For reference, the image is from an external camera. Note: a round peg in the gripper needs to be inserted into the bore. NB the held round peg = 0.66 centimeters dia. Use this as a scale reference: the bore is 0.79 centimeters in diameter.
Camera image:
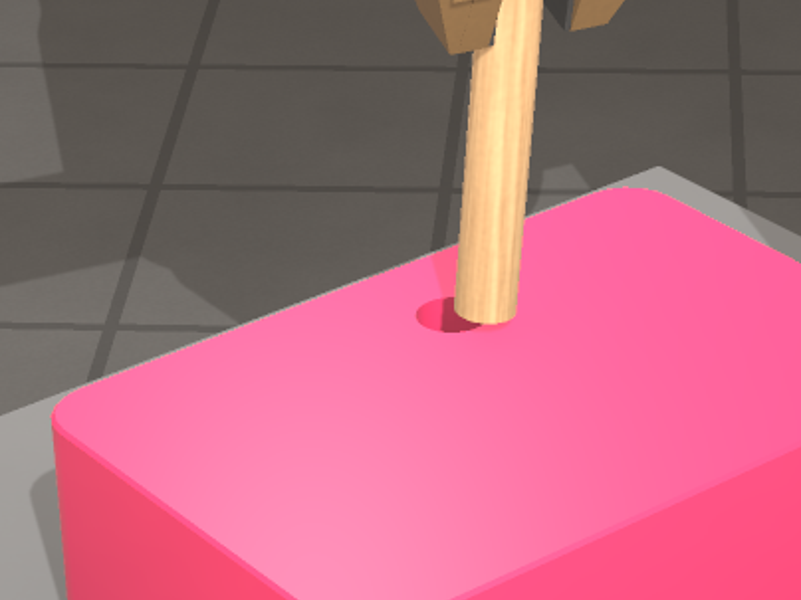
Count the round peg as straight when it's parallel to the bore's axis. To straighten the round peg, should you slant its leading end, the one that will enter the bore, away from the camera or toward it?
away
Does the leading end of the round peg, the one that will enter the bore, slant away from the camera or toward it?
toward
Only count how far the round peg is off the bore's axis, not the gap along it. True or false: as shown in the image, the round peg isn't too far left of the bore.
True
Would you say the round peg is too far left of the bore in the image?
No
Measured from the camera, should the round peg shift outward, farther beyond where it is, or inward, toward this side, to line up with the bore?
Outward
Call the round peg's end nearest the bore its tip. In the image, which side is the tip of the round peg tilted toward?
Left
